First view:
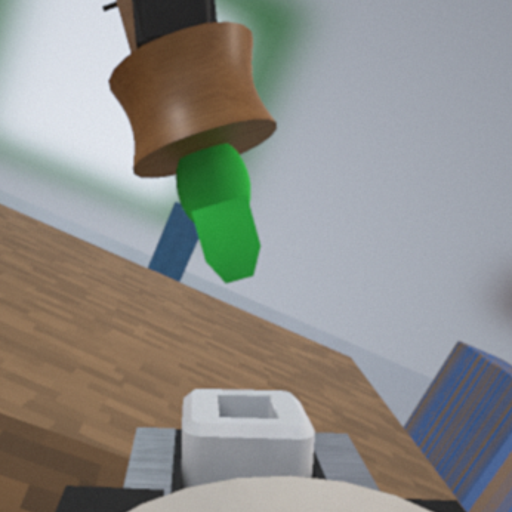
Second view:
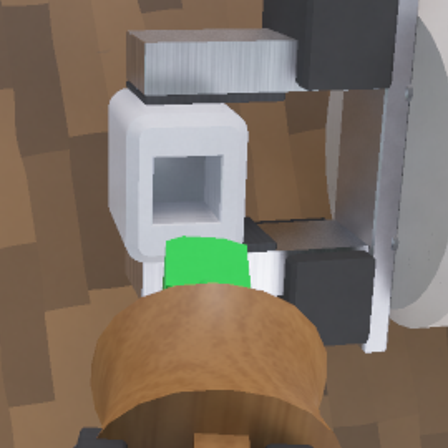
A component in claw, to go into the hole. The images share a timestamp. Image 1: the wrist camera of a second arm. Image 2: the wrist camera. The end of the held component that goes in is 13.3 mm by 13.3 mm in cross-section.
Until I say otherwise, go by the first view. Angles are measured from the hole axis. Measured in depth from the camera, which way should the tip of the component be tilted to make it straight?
Away from the camera

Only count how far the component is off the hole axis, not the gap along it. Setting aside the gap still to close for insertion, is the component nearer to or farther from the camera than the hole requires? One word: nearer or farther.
farther

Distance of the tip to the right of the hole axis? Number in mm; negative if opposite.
-3

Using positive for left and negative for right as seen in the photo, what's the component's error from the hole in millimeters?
+3 mm

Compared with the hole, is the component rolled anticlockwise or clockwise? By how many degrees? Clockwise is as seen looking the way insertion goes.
clockwise, 1.5°

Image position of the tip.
[239, 279]

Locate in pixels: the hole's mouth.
[245, 405]

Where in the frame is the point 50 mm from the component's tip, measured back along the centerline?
[184, 82]

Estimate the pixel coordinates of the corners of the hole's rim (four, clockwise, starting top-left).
[216, 393], [269, 394], [278, 418], [219, 416]

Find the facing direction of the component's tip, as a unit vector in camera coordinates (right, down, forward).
[0.27, 0.96, 0.03]

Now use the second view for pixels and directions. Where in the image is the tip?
[201, 253]

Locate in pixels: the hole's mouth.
[187, 190]

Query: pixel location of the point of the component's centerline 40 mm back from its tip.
[209, 417]

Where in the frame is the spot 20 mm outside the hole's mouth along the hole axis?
[208, 219]

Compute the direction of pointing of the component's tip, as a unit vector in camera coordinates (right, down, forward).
[0.01, -0.58, 0.82]

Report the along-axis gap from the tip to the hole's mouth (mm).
32 mm

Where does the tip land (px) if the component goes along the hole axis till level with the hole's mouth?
[169, 202]

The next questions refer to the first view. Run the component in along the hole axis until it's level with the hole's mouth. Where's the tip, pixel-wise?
[235, 399]

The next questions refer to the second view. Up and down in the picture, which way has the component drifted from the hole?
Down

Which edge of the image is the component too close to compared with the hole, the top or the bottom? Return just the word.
bottom
